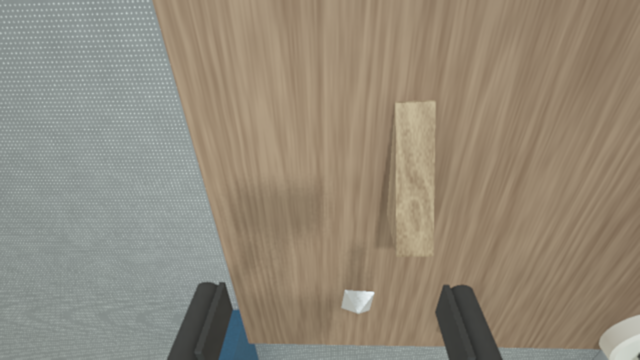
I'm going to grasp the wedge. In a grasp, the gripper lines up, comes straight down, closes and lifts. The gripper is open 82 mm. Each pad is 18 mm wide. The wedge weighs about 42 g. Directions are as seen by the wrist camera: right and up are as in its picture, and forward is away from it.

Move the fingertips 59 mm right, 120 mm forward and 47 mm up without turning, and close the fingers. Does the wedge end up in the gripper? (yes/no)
yes

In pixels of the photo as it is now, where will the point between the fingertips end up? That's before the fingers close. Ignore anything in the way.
(403, 178)

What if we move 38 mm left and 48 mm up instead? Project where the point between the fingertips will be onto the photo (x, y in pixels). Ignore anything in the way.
(234, 175)
